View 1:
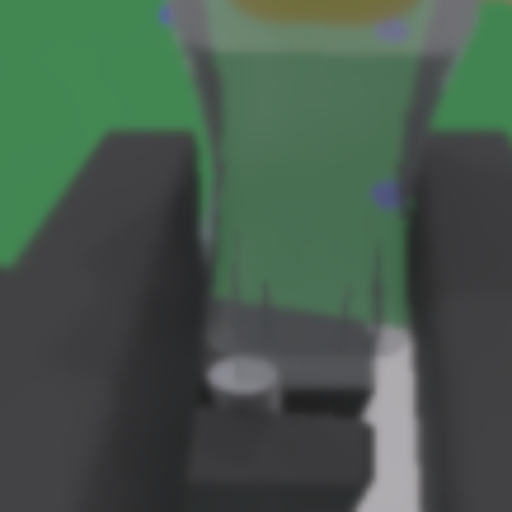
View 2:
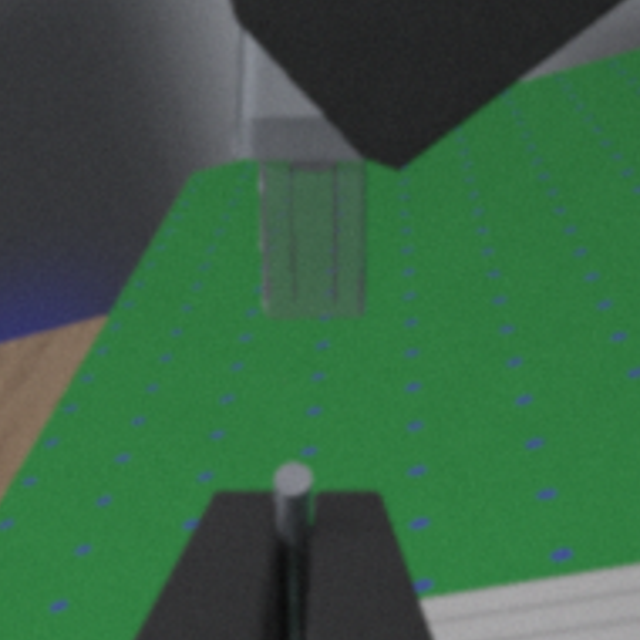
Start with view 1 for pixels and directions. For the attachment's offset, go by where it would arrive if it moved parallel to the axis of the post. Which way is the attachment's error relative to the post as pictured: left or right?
Right
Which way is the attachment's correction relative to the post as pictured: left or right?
Left
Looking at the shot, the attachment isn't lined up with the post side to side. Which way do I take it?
Left
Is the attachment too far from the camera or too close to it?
Too close to the camera, by 2.0 mm.
